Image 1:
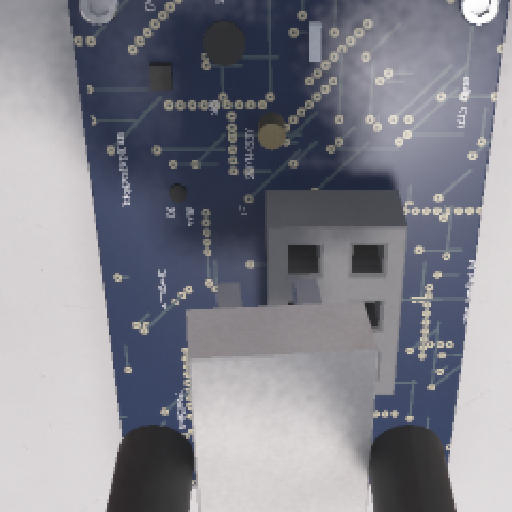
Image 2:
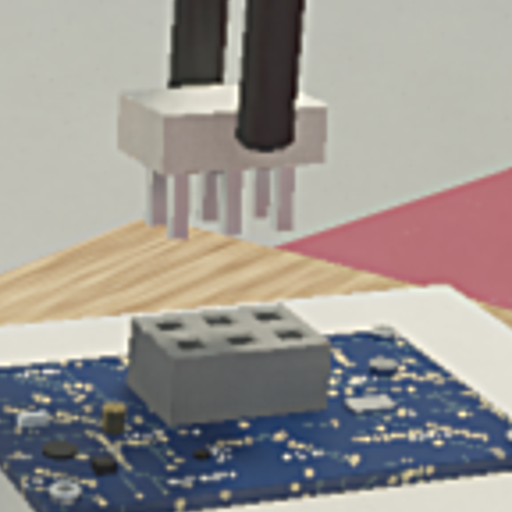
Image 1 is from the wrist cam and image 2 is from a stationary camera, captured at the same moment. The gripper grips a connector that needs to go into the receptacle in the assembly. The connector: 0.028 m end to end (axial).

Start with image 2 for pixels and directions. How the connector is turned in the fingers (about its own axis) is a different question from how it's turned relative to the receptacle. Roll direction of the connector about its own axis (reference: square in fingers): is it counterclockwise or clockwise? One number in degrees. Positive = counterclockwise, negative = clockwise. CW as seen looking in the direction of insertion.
0.0

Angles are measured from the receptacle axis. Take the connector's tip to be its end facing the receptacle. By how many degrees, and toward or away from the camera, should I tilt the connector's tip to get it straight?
3.9 degrees, away from the camera.

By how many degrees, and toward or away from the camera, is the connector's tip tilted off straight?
3.9 degrees, toward the camera.

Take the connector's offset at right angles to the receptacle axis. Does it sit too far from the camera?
No.

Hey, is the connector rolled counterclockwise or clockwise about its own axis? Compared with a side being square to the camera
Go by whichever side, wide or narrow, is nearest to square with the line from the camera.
Counterclockwise

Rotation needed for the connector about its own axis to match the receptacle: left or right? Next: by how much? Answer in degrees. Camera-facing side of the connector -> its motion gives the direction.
0.0°
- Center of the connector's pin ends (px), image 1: [267, 355]
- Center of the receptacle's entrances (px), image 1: [334, 316]
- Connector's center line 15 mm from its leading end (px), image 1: [275, 409]
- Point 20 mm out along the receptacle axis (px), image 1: [341, 375]
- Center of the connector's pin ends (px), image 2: [218, 226]
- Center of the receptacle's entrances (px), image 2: [230, 328]
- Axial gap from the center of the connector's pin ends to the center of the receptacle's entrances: 29.1 mm
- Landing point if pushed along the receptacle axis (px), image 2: [210, 354]
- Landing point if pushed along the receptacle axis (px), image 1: [265, 269]
